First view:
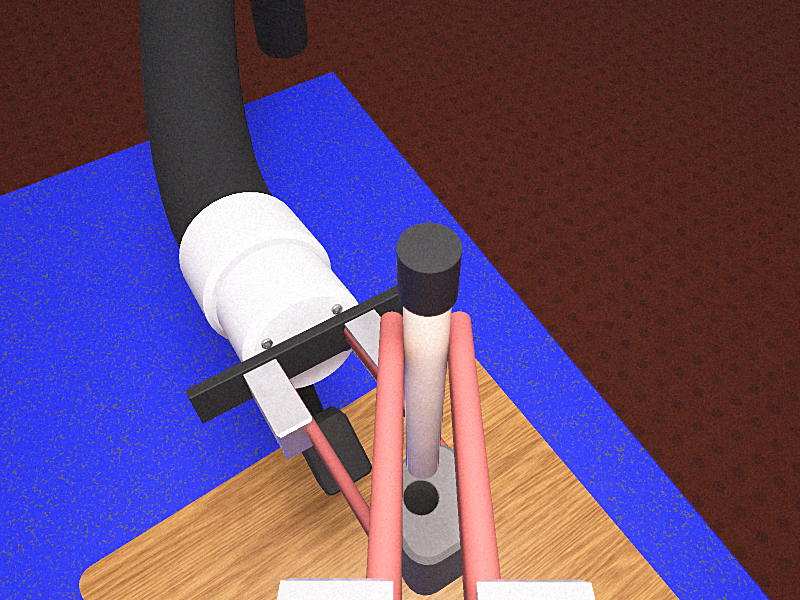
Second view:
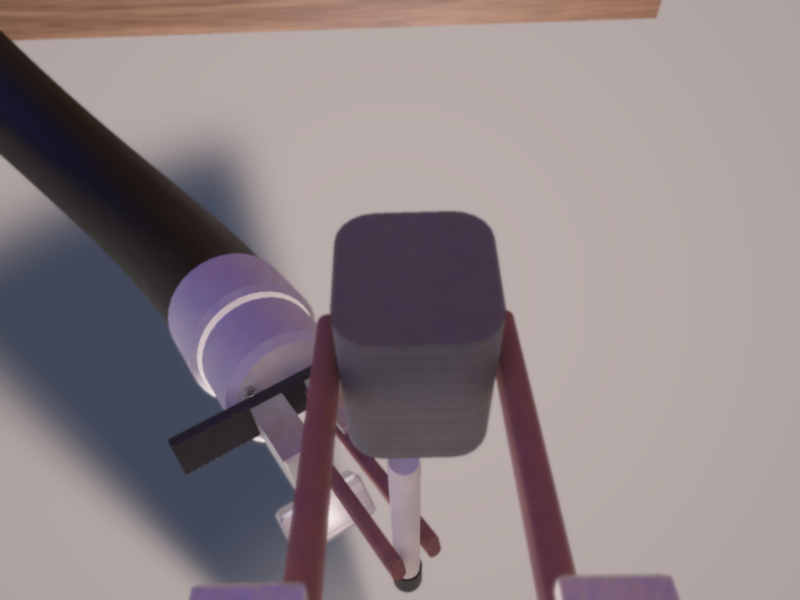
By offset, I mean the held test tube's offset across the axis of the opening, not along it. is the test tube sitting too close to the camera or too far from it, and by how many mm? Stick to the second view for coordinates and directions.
too far from the camera, 0.8 mm
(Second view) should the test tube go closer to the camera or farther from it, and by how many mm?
closer to the camera, 0.8 mm
